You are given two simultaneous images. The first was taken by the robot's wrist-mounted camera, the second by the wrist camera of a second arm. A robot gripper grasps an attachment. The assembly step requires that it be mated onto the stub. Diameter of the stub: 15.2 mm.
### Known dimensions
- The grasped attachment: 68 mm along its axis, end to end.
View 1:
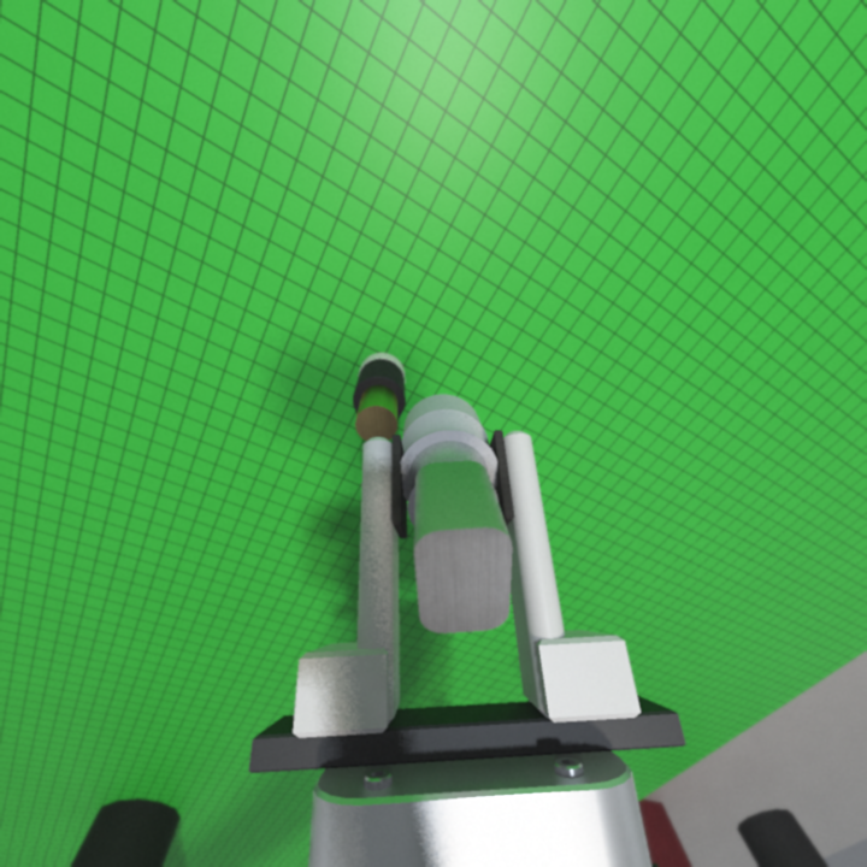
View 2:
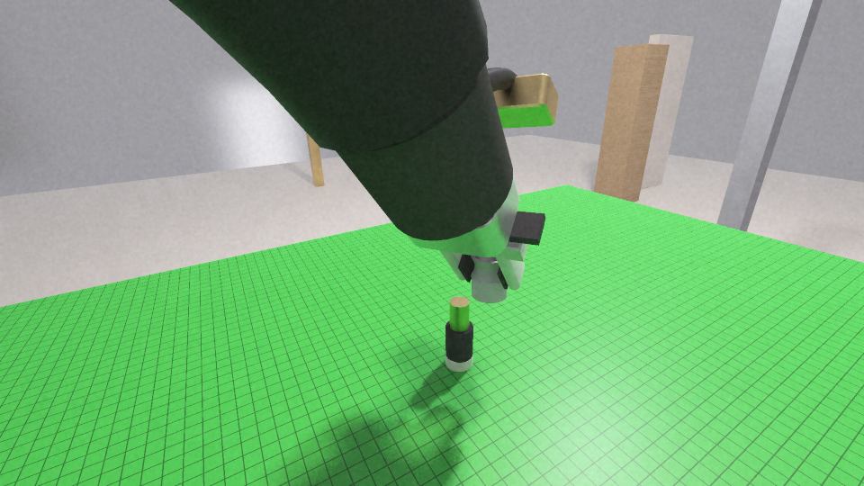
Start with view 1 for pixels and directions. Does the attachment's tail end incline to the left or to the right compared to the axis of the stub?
left
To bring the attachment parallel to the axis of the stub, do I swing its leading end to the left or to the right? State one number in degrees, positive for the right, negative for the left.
-3
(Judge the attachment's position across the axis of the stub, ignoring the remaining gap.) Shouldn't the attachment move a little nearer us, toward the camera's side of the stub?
No
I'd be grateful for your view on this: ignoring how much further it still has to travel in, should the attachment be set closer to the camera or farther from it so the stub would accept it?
farther
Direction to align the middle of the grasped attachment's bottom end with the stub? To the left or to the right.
left
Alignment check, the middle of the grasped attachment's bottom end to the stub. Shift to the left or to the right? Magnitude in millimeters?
left, 22.8 mm
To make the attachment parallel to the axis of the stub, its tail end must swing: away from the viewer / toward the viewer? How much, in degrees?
away, 3°
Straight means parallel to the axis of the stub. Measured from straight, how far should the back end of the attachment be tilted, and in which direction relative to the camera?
3°, away from the camera
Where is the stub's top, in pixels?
(376, 425)
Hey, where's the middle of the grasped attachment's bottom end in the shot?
(442, 430)
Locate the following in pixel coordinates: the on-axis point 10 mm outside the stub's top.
(375, 437)
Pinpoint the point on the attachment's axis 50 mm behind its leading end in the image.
(455, 520)
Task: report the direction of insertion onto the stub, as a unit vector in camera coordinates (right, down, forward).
[-0.08, -0.45, 0.89]
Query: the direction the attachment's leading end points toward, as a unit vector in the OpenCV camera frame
[-0.04, -0.40, 0.91]
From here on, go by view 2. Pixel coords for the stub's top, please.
(459, 301)
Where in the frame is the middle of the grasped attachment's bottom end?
(489, 294)
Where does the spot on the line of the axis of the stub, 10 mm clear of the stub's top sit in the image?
(459, 290)
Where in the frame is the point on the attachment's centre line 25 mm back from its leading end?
(489, 263)
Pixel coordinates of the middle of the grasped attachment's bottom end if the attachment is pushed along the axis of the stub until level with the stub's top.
(488, 307)
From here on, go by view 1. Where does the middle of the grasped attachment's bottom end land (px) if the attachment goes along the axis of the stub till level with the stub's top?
(438, 416)
